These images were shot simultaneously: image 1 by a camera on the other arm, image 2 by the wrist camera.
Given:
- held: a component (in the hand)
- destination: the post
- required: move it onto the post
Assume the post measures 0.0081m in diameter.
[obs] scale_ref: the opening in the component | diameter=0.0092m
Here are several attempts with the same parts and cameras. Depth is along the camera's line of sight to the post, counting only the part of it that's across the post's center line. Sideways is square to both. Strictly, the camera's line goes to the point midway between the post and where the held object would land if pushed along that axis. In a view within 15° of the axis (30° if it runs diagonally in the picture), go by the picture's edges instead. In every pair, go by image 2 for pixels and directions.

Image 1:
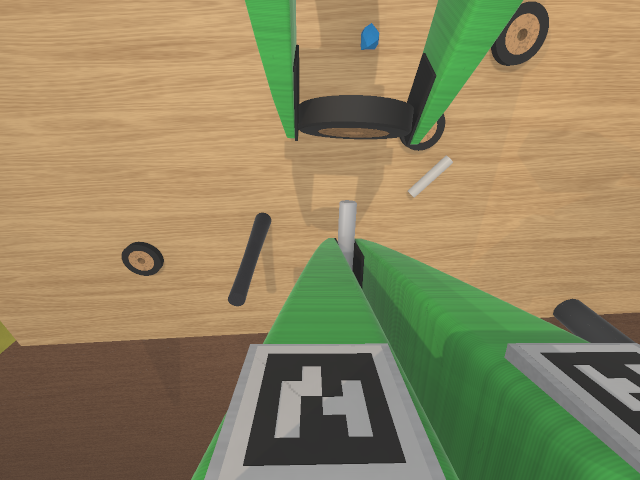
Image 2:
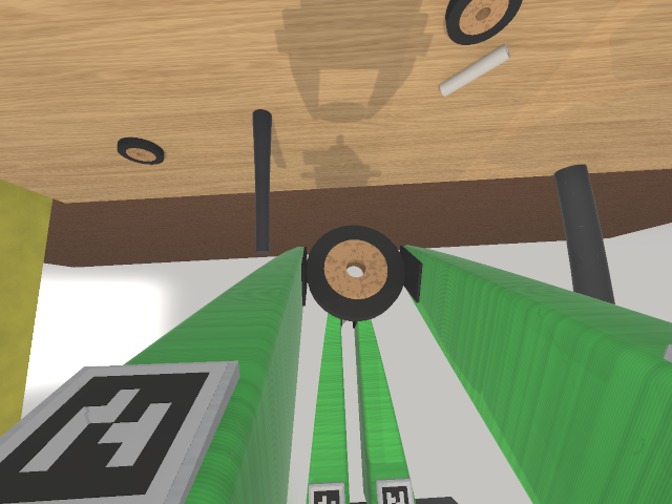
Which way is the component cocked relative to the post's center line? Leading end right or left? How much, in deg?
left, 1°

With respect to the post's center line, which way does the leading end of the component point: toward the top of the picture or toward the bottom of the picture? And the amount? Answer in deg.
down, 5°

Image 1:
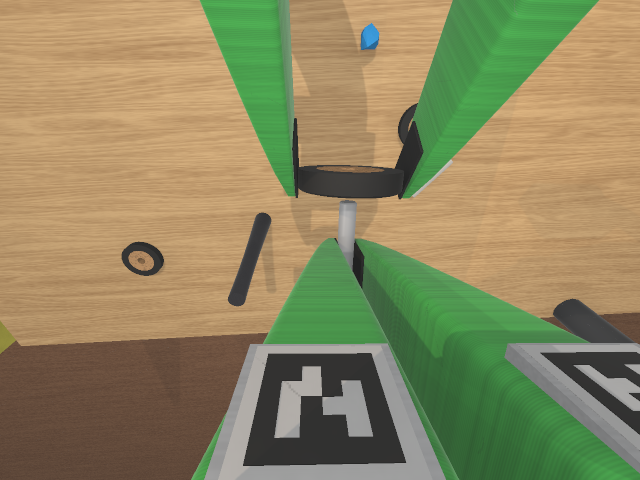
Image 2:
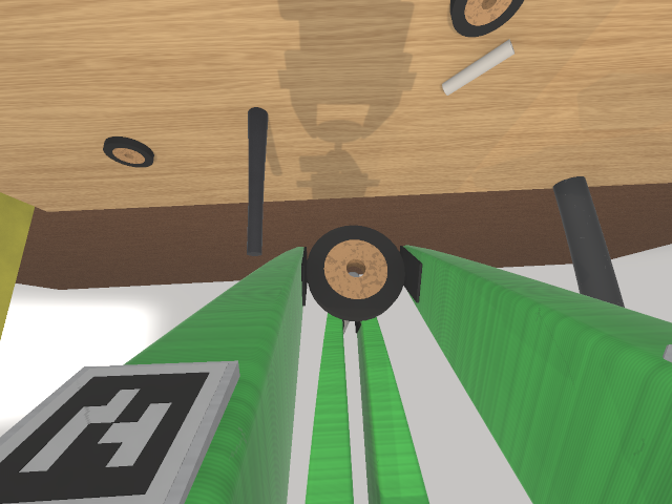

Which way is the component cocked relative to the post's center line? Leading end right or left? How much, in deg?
0°

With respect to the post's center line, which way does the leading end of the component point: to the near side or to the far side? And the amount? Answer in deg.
0°

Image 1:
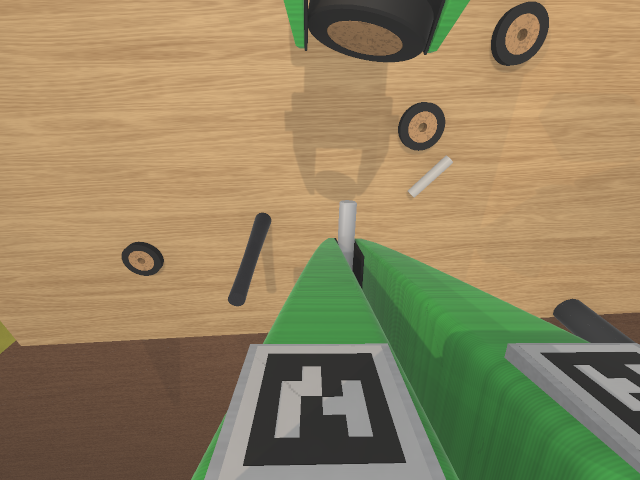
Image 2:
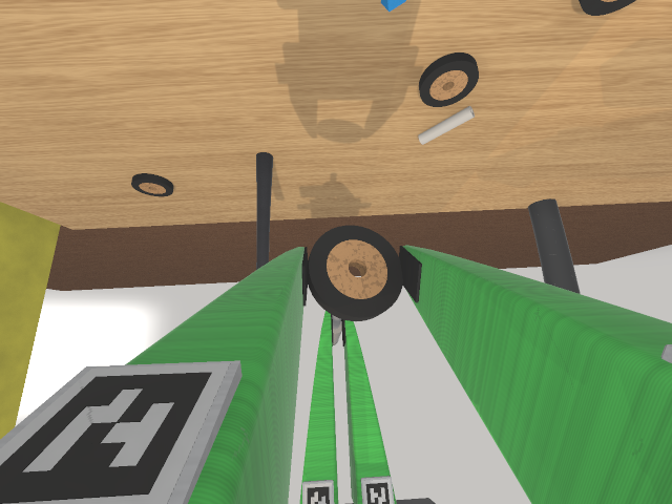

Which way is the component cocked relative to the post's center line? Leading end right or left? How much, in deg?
left, 11°

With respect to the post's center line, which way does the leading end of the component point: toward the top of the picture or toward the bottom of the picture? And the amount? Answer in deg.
down, 1°

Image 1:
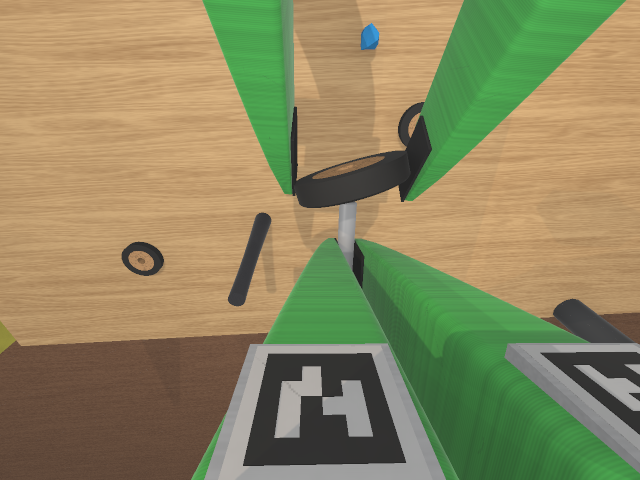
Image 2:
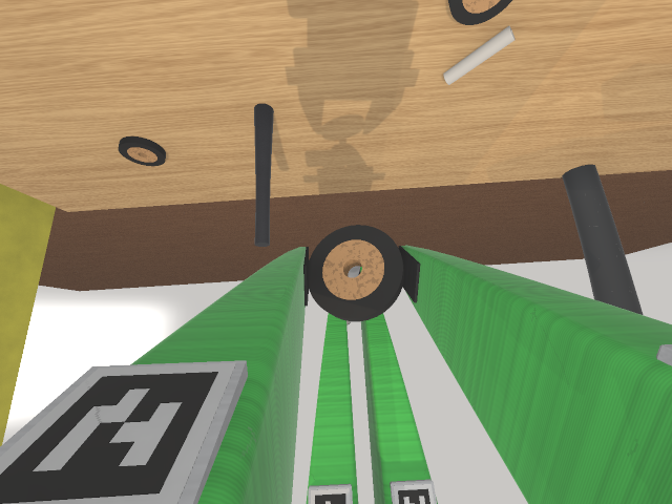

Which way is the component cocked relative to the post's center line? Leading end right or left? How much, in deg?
right, 17°

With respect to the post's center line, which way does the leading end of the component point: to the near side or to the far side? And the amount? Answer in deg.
far side, 5°

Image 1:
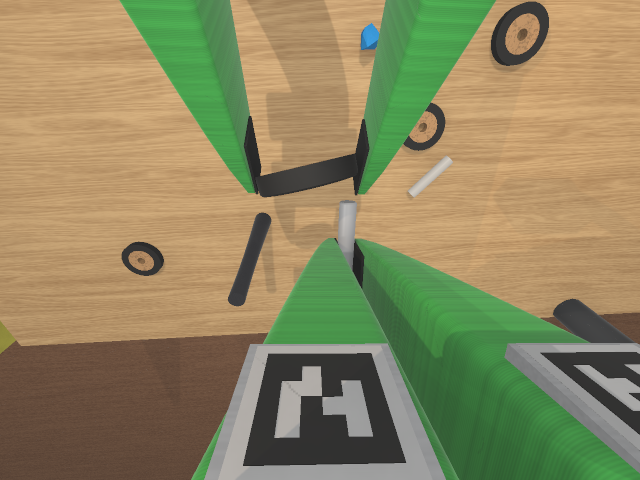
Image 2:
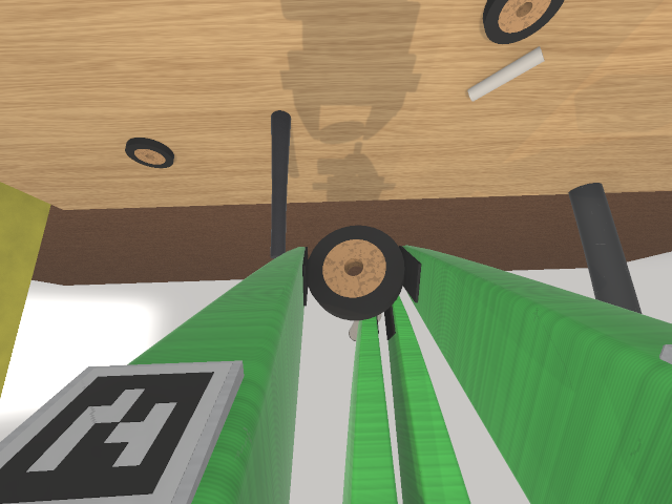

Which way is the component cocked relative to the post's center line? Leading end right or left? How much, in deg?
right, 14°
